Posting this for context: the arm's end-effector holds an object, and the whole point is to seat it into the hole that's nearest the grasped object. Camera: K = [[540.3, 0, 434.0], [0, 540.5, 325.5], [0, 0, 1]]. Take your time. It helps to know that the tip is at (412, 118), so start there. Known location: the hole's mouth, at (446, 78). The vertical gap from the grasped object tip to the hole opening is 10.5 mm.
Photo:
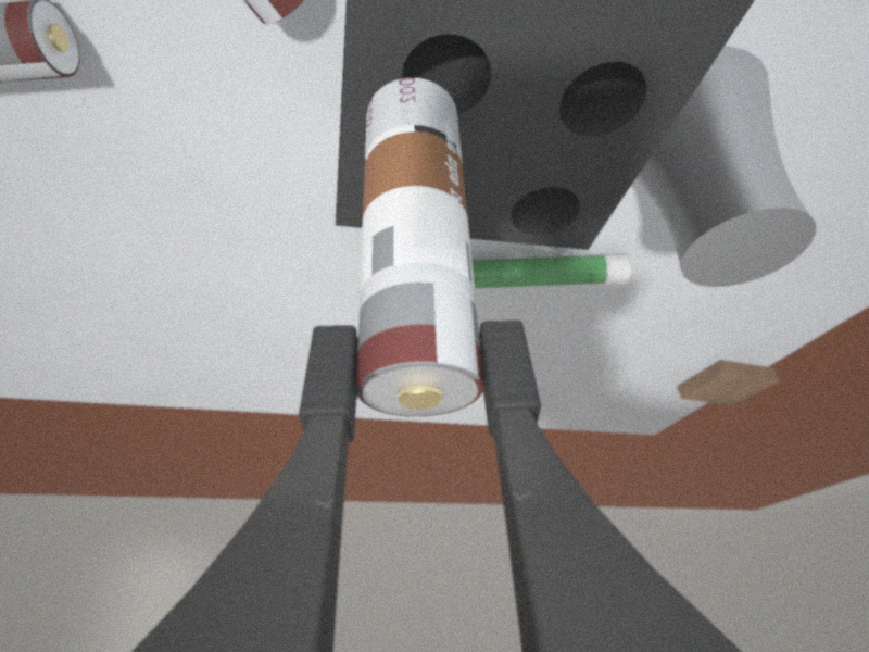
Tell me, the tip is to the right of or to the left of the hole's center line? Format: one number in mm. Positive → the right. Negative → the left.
-8.6

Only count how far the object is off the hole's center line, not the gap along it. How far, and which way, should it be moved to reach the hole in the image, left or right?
8.6 mm right

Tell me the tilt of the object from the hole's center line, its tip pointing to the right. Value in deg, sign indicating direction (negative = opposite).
0
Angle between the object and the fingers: 14°
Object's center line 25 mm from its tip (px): (414, 196)
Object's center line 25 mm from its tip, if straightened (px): (414, 196)
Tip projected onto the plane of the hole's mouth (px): (411, 90)
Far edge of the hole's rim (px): (447, 116)

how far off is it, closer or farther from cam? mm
farther, 2.6 mm

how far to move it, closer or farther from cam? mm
closer, 2.6 mm
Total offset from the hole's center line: 9.0 mm
